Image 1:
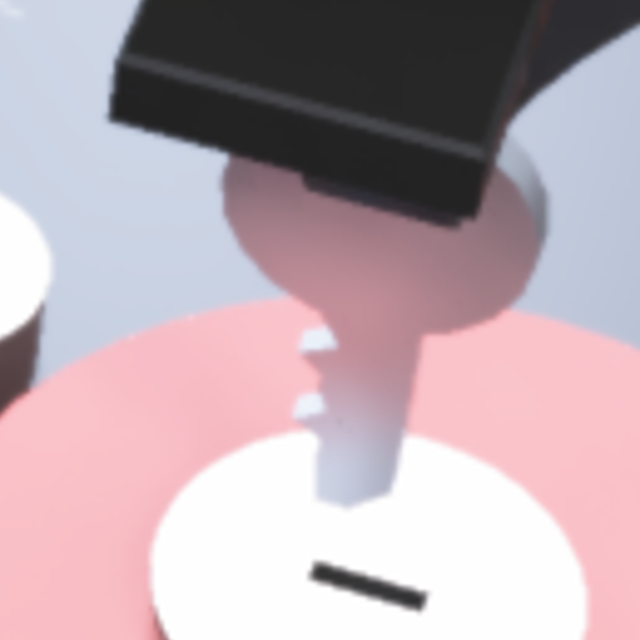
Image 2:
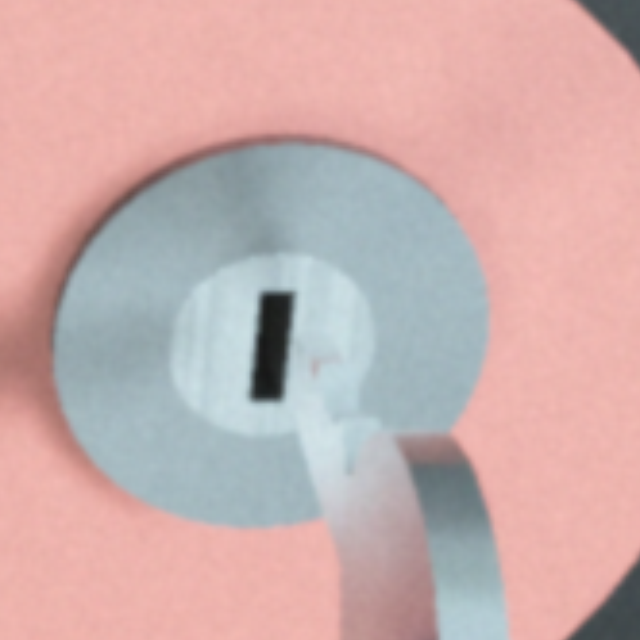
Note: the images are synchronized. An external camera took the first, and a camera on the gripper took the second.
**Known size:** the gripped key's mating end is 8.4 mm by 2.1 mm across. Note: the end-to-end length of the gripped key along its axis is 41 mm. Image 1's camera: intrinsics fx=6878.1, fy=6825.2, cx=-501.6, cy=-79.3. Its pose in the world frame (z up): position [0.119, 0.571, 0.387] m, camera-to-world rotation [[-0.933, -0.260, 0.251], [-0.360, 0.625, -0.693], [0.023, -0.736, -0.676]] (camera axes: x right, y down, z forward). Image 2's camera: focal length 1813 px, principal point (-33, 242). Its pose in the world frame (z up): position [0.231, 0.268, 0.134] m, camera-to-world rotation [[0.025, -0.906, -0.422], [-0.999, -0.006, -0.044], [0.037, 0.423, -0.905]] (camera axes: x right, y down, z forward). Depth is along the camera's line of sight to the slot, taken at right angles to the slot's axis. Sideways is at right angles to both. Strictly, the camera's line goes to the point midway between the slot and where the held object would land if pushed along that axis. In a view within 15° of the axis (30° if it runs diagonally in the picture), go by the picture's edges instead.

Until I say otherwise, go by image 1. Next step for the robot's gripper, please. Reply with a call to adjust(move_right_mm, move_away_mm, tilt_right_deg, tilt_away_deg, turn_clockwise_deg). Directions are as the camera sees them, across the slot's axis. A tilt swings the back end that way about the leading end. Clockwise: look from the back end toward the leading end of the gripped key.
adjust(3.3, -1.4, -1, 2, 1)
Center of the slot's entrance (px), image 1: (368, 586)
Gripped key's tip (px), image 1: (334, 496)
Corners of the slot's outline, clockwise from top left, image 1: (313, 557), (432, 592), (423, 616), (303, 581)
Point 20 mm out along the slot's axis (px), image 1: (399, 393)
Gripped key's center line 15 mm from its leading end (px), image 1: (358, 356)
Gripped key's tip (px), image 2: (311, 350)
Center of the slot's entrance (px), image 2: (271, 346)
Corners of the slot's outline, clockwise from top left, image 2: (259, 290), (296, 290), (283, 401), (248, 401)
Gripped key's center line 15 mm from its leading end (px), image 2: (355, 477)
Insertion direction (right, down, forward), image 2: [-0.04, -0.42, 0.91]
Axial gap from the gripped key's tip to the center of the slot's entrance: 7.1 mm
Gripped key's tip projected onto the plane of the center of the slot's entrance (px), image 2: (289, 301)
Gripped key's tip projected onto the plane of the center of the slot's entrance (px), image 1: (323, 564)

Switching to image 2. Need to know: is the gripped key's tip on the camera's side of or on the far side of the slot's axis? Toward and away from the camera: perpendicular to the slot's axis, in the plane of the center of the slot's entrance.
Camera's side

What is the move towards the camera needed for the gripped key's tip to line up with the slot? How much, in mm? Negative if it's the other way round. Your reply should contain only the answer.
-2.8

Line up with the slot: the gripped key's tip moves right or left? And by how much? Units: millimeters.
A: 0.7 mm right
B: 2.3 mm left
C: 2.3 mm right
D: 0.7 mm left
B

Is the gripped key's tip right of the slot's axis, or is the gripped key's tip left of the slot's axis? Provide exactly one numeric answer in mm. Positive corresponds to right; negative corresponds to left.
2.3
